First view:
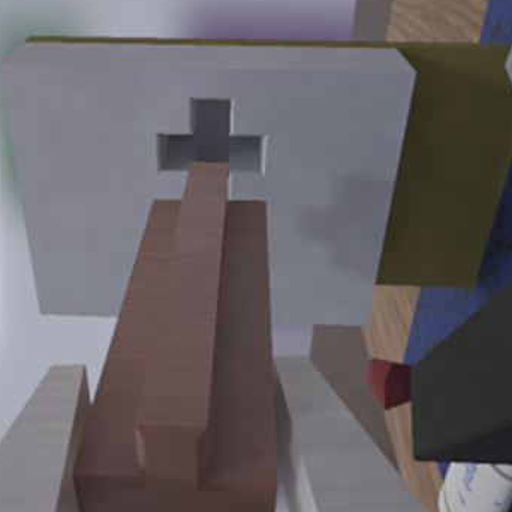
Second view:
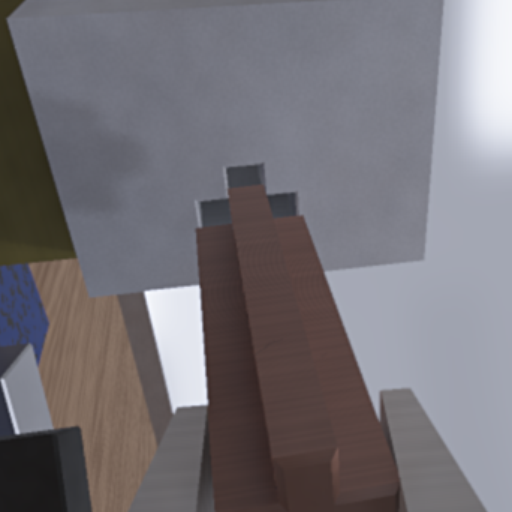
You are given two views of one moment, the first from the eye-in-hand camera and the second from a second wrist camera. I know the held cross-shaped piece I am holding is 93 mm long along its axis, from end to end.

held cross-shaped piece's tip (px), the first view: (209, 215)
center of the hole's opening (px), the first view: (210, 154)
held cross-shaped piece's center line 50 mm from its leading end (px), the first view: (196, 327)
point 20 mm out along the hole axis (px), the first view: (207, 182)
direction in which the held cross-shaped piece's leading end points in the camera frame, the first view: [0.06, -0.61, 0.79]
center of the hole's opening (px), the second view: (248, 214)
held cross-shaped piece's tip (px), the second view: (251, 235)
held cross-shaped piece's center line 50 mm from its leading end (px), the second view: (275, 350)
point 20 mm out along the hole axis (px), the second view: (255, 245)
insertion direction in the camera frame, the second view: [-0.18, -0.61, 0.77]
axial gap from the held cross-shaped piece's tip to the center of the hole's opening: 25.8 mm
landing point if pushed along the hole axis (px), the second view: (243, 194)
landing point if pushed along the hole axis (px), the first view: (213, 176)
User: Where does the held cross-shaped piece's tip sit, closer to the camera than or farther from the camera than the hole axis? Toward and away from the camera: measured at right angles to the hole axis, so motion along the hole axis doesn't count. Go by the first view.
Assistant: farther
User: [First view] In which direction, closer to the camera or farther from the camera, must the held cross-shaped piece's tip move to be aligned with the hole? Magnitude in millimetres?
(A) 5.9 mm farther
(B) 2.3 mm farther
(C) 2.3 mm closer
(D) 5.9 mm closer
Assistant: D
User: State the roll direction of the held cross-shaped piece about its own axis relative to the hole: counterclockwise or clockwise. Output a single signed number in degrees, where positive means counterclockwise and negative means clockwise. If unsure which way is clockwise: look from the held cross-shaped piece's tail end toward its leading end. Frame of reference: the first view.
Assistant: 1.1
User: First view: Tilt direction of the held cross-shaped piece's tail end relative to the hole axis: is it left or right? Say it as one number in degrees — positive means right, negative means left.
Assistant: -0.5
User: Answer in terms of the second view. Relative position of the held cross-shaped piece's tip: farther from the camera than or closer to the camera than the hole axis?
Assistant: closer
